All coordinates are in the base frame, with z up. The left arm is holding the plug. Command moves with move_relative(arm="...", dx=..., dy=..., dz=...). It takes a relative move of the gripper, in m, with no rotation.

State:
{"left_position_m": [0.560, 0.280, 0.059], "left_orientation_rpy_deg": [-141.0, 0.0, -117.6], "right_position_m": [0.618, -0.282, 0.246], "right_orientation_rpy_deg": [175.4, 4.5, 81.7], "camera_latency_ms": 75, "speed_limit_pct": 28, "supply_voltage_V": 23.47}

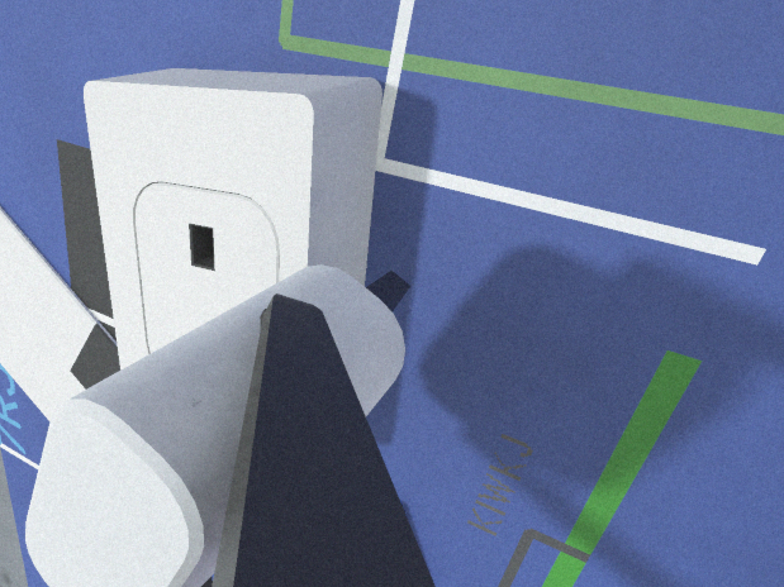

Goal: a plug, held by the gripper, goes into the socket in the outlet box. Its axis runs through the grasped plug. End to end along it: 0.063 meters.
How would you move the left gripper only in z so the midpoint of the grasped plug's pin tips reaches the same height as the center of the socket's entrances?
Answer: move_relative(arm="left", dx=0.000, dy=0.000, dz=0.000)
